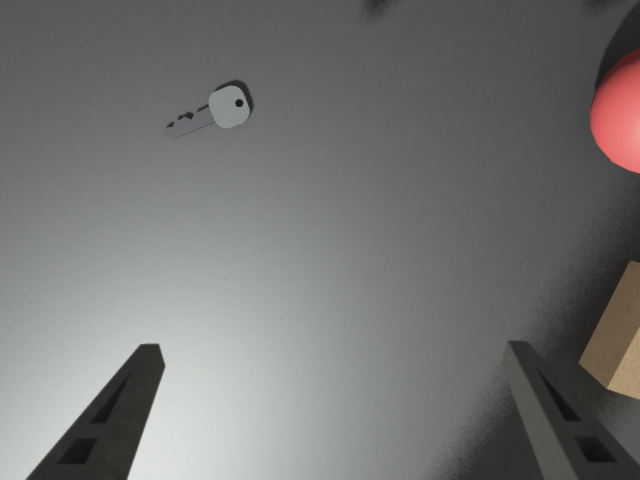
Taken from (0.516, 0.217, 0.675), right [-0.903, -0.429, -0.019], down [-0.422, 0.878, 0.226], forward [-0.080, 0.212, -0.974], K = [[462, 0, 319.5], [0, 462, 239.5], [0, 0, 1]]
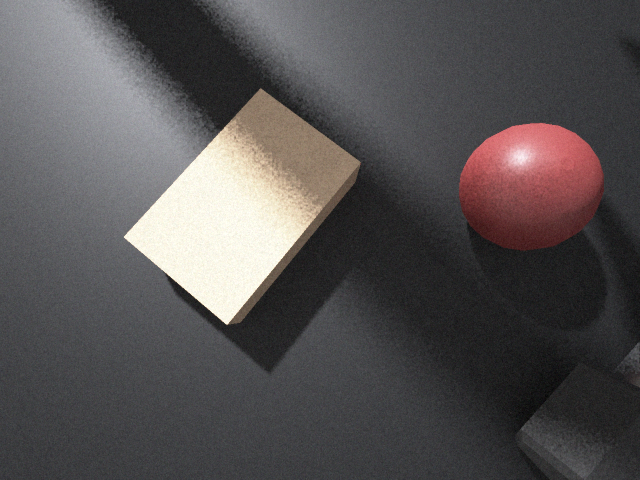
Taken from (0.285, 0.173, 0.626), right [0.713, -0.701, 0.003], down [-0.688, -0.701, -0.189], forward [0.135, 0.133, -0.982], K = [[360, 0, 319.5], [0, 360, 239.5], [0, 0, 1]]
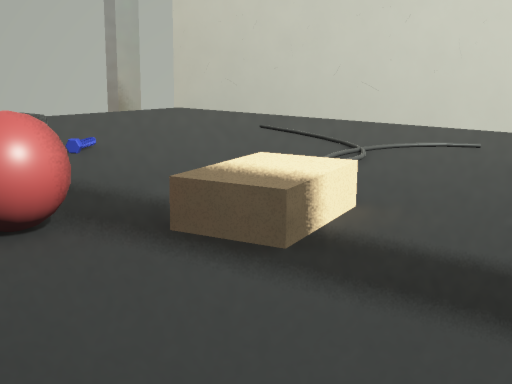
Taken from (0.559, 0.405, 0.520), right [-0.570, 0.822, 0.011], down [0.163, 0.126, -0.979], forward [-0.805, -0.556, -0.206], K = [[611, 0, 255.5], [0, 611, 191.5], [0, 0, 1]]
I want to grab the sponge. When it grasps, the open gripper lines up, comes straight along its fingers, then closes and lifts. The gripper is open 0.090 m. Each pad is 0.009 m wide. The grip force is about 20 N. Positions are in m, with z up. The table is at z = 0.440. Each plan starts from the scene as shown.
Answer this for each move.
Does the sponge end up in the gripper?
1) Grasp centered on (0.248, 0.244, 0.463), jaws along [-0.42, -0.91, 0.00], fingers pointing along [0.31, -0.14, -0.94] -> No
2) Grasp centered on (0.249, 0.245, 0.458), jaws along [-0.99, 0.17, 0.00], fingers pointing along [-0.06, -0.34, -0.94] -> No
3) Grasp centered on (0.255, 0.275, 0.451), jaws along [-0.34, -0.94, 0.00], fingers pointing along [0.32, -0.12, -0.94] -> No
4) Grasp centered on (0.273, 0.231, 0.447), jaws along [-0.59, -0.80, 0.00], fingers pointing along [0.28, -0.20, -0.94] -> No
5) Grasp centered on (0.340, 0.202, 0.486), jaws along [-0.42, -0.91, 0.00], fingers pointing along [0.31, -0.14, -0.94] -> No
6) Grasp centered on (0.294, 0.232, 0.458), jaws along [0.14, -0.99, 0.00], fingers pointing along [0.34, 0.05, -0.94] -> Yes
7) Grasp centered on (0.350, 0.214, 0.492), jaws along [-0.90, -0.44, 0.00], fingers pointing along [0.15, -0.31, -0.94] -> No
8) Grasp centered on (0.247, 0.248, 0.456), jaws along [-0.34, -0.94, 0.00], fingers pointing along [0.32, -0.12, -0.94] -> No
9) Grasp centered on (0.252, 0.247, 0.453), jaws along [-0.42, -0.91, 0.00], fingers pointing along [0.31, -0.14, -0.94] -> No
